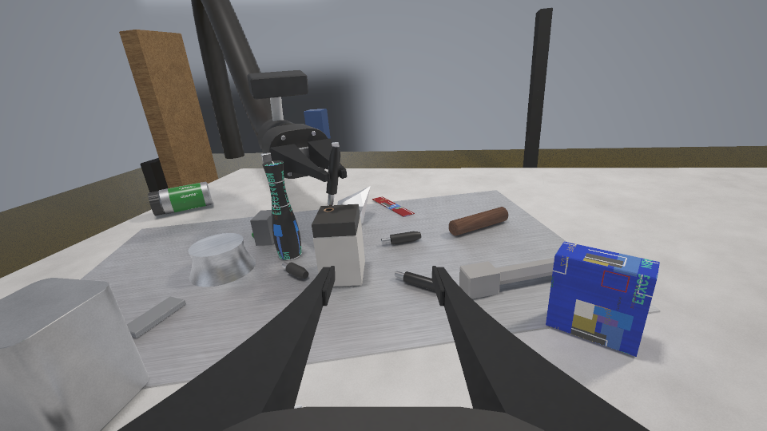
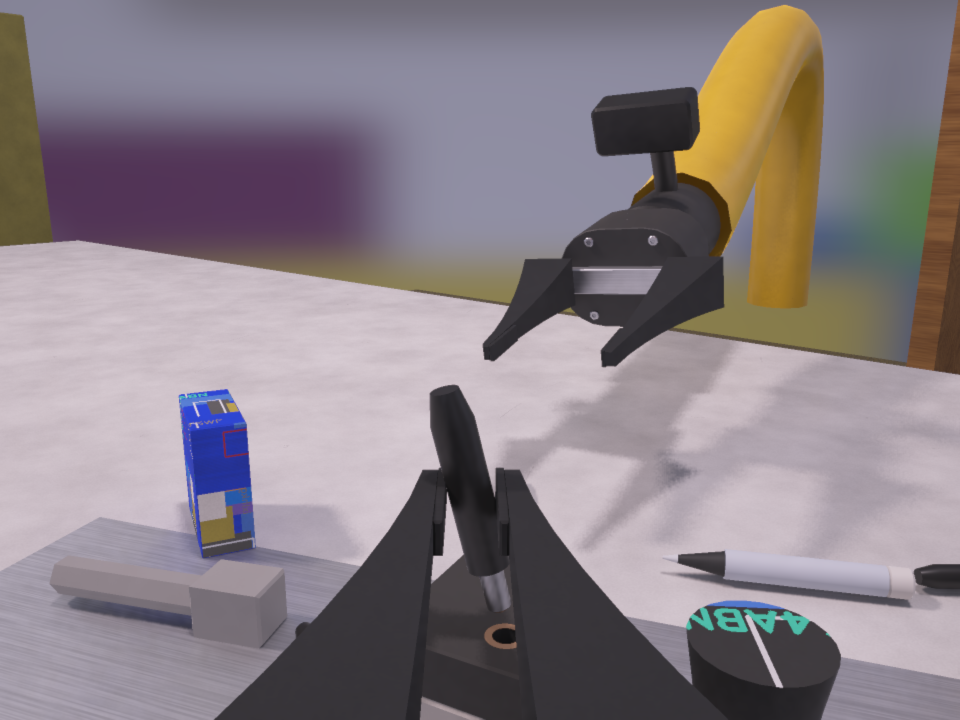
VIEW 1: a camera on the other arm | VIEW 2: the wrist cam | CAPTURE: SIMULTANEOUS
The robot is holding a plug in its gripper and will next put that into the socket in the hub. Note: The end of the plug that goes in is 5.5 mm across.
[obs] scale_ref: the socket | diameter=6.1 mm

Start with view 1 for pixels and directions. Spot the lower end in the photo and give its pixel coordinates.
(330, 204)
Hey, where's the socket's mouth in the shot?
(328, 209)
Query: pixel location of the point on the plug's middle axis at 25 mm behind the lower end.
(333, 177)
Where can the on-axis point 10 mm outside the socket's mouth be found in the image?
(327, 199)
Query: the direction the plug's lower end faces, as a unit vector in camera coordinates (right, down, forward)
[-0.14, 0.95, 0.28]
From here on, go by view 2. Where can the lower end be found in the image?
(500, 607)
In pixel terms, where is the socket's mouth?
(505, 636)
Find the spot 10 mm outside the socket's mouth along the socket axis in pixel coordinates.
(506, 595)
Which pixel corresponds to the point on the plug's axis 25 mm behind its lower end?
(474, 507)
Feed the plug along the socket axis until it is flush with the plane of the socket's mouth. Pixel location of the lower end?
(499, 628)
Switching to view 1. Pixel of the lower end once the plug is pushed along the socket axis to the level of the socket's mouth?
(331, 210)
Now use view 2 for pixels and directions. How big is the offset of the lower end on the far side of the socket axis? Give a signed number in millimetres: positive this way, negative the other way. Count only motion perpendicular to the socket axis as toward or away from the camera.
+2.6
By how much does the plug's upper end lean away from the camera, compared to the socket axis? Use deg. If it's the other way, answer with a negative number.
-1
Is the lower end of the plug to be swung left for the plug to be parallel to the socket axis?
Yes
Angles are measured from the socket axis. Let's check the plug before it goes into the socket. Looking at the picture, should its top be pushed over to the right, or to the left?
Right
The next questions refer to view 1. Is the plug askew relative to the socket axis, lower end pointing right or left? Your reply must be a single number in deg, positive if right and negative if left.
-13
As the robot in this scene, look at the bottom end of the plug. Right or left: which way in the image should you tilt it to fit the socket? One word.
right
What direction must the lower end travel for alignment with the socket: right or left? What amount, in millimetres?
1.9 mm left
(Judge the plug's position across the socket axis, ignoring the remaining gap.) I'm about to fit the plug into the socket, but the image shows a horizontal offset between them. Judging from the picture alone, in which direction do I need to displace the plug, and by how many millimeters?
Left, 1.9 mm.
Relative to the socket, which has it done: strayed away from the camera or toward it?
toward
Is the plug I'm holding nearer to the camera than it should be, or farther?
It's nearer than it should be.
